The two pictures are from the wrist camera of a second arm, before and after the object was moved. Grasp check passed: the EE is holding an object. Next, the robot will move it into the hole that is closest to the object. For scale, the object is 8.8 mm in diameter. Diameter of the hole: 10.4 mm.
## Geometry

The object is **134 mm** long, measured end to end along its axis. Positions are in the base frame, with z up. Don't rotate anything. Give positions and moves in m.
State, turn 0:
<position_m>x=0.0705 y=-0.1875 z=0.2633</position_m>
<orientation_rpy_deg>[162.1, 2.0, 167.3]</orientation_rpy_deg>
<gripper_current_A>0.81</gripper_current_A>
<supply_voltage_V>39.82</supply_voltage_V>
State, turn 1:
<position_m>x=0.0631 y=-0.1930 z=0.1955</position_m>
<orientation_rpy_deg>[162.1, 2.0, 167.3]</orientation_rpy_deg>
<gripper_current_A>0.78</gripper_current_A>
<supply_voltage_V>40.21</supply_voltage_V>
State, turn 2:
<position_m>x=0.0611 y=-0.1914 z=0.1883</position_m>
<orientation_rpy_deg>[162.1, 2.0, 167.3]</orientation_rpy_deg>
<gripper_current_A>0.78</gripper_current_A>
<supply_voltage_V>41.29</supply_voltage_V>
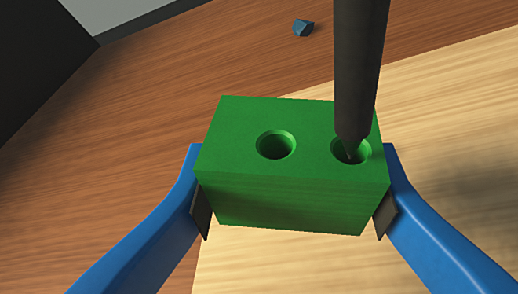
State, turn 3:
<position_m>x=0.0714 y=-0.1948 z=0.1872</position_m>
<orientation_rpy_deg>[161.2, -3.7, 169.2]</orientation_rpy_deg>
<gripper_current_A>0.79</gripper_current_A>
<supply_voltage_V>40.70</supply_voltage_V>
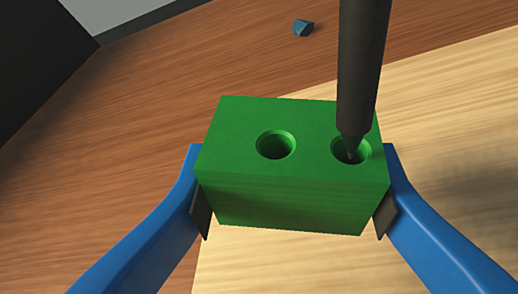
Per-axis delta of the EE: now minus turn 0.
x=0.0009 y=-0.0073 z=-0.0761
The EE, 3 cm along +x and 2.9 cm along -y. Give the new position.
x=0.1014 y=-0.2238 z=0.1872
